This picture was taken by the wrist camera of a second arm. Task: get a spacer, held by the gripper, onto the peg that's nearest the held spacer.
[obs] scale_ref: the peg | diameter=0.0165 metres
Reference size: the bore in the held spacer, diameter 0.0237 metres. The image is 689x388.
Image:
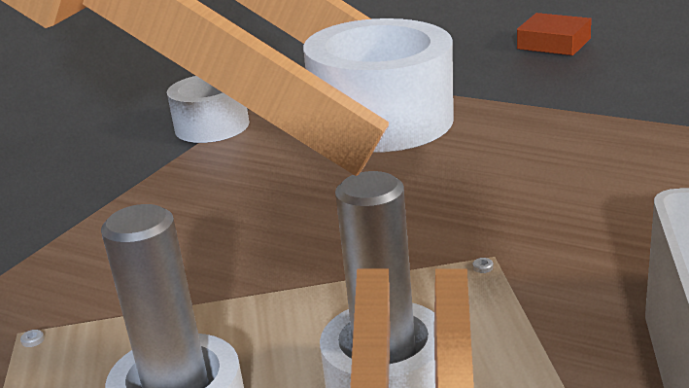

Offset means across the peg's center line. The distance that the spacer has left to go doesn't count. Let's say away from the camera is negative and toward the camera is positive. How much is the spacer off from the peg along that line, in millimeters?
-4.3 mm
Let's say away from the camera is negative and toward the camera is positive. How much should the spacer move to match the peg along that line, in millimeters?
+4.3 mm
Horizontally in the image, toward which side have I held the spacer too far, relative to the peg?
The right.
